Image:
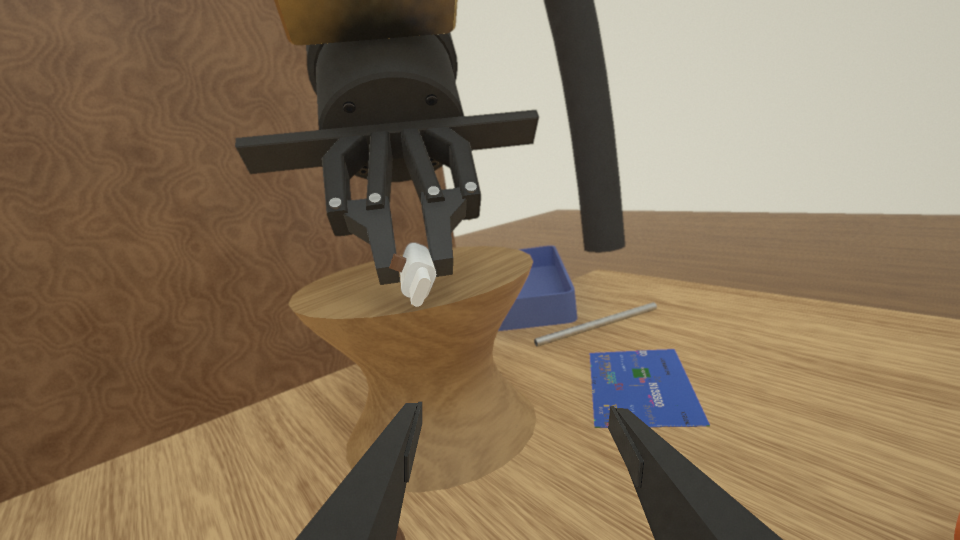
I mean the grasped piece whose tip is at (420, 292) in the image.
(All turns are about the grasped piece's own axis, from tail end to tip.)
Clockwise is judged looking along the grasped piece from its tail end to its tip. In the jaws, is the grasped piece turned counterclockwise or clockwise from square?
counterclockwise

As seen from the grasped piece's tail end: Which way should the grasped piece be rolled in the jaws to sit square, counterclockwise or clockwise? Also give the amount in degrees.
29.3° clockwise

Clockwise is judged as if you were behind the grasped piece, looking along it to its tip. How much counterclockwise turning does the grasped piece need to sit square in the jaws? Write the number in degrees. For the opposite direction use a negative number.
-29.3
